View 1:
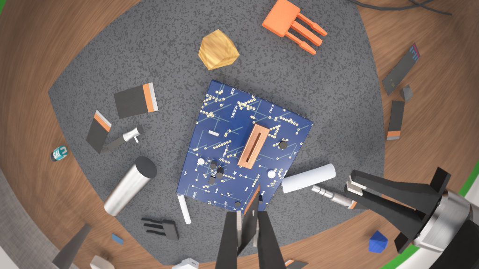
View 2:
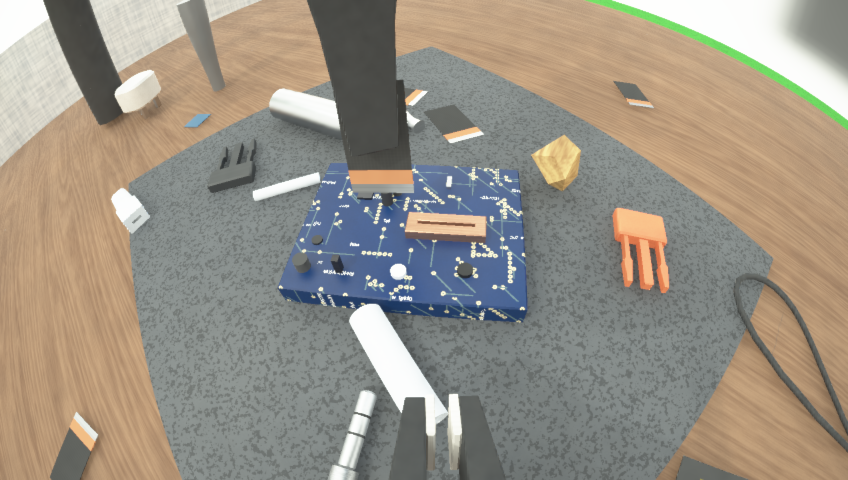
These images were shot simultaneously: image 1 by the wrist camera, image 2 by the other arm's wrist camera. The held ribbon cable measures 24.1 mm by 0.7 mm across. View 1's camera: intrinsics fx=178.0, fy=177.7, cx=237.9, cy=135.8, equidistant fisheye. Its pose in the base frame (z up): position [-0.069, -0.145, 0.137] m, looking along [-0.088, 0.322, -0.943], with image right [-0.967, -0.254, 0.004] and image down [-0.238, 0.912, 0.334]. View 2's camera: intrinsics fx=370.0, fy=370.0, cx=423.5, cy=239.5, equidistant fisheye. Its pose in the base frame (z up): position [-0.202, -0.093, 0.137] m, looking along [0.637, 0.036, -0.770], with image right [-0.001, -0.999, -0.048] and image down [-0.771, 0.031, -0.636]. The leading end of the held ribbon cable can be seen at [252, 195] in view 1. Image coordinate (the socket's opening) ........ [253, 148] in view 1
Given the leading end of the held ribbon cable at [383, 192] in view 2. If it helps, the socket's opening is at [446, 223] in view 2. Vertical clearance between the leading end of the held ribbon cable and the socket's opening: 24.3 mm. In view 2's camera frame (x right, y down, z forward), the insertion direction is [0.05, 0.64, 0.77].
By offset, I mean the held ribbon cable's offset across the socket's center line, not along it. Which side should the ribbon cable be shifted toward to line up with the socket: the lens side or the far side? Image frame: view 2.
the far side
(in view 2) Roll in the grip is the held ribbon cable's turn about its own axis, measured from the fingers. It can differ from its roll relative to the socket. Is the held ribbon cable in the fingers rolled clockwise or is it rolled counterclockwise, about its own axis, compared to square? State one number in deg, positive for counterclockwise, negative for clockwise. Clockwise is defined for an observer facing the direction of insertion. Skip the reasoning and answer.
-21.6
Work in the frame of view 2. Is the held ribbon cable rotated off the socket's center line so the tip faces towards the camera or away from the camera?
towards
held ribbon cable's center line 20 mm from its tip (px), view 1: [249, 214]
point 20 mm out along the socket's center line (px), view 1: [255, 160]
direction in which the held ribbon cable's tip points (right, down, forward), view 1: [0.14, -0.31, 0.94]
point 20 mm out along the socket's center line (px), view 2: [446, 189]
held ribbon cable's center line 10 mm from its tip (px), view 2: [379, 169]
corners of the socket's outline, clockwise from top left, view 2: [417, 220], [475, 223], [474, 226], [417, 222]
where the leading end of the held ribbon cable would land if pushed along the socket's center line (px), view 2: [390, 233]
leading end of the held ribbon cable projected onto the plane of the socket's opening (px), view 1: [250, 176]
